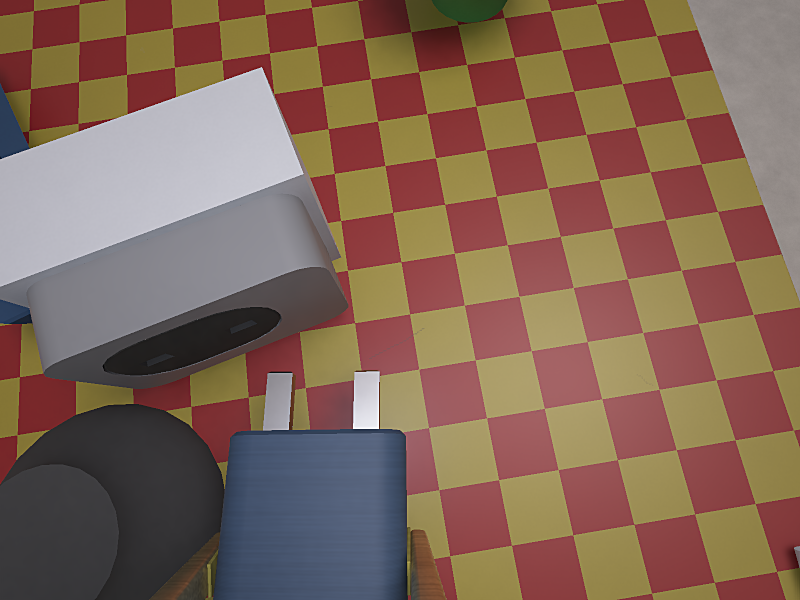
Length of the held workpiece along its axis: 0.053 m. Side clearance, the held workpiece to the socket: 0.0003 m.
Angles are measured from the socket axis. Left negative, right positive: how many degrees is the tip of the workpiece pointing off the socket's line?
21.9°
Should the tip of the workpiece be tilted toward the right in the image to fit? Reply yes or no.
no
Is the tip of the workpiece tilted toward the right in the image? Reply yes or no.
yes
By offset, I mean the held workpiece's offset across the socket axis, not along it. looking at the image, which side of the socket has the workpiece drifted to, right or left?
right
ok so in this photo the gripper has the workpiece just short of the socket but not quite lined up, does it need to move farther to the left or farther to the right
farther to the left
